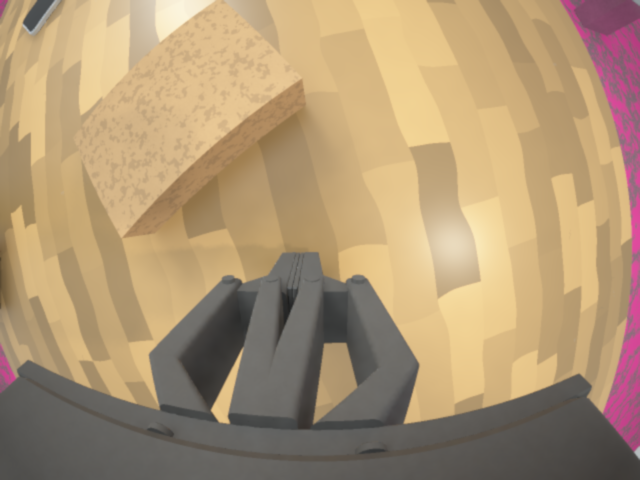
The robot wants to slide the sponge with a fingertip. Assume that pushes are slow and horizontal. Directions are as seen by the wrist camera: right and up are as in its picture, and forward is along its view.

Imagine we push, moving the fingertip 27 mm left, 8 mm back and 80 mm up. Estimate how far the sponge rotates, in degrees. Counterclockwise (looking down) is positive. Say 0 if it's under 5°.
23

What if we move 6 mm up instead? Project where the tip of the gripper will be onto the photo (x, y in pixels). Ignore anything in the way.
(301, 260)
